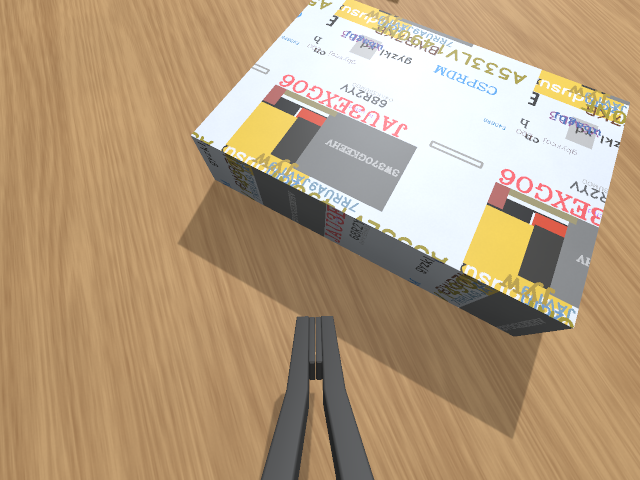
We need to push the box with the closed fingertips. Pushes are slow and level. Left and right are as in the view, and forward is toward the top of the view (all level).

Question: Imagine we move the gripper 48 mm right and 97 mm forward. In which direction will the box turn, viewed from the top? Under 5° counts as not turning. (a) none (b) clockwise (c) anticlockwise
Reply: a

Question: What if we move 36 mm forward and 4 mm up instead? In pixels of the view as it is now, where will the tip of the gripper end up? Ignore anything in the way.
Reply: (315, 236)
